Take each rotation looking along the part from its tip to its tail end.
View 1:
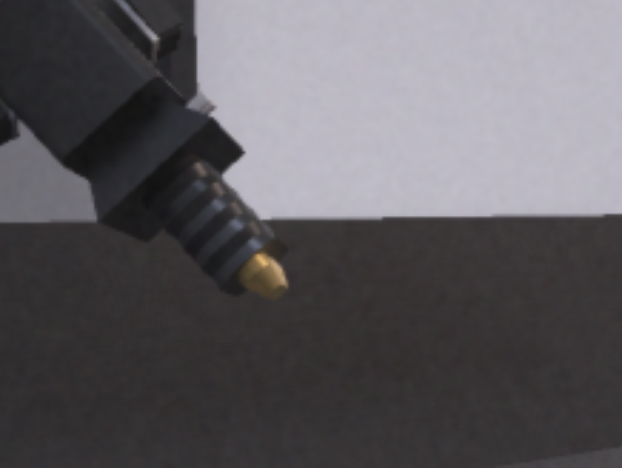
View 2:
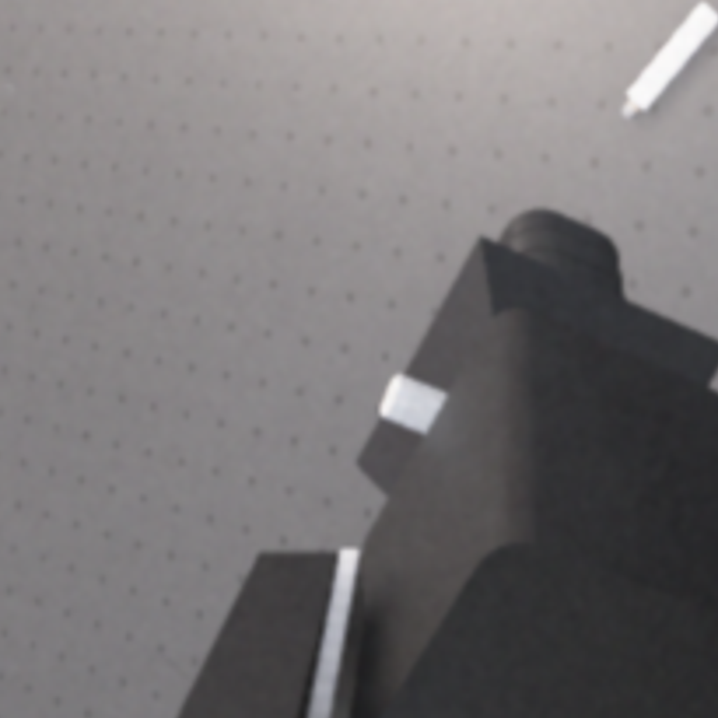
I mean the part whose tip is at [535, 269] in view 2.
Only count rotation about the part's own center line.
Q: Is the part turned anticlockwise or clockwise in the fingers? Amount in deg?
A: Anticlockwise, 28°

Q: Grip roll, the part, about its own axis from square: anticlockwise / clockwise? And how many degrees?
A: Anticlockwise, 28°
